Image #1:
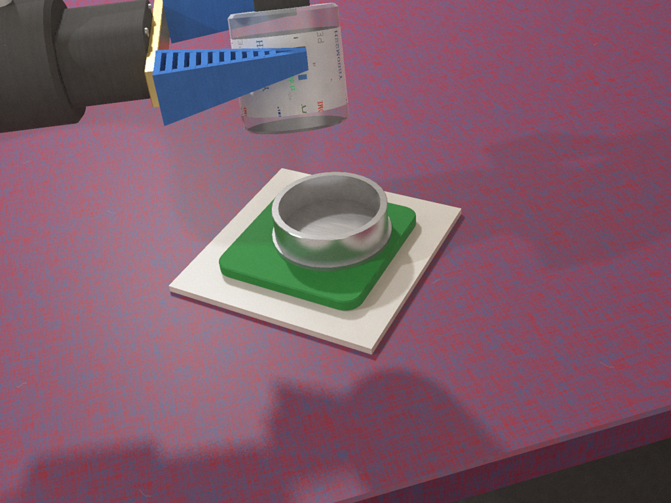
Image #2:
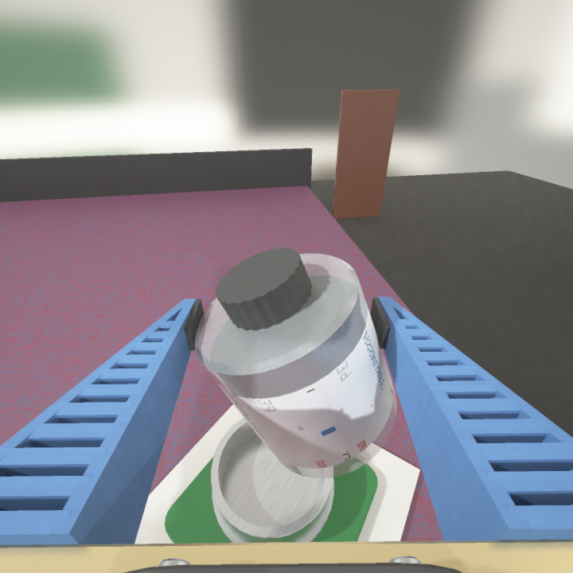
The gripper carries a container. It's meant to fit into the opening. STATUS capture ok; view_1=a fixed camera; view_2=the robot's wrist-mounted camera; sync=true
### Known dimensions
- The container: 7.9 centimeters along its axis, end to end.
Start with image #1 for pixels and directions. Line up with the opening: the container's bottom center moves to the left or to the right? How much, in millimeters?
15.4 mm right

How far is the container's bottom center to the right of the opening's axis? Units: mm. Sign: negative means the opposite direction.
-15.4

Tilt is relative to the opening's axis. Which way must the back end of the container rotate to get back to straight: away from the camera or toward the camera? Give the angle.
Toward the camera, 21°

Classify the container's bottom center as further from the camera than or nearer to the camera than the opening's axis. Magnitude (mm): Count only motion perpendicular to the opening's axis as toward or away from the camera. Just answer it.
29.9 mm nearer

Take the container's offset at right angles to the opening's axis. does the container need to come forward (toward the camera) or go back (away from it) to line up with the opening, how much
back, 29.9 mm

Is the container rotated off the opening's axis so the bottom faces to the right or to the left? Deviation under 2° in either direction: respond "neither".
neither

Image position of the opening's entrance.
[329, 204]

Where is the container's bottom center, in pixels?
[296, 124]

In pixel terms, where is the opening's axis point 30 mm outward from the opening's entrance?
[325, 167]

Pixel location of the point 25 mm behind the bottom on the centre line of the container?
[291, 82]

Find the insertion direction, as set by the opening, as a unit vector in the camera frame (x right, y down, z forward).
[0.08, 0.78, 0.62]

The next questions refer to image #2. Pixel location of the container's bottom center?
[327, 406]

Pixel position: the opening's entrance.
[272, 462]

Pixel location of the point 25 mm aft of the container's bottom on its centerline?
[309, 372]

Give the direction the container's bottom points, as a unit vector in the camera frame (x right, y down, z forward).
[0.37, 0.79, 0.49]

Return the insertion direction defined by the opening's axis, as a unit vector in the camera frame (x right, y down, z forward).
[0.01, 0.85, 0.53]

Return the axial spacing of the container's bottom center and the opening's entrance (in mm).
81.9

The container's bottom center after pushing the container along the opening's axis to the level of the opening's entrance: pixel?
[319, 489]

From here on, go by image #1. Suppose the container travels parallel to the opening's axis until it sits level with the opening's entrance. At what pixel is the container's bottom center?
[309, 232]

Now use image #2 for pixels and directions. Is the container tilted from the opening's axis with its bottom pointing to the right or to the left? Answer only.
Right

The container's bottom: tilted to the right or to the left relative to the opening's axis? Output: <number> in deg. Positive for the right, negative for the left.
21
